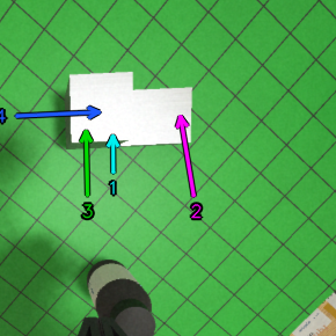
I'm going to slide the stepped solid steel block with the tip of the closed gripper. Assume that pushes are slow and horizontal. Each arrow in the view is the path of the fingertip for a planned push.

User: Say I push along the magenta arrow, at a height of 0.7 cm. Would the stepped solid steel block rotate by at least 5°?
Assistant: Yes
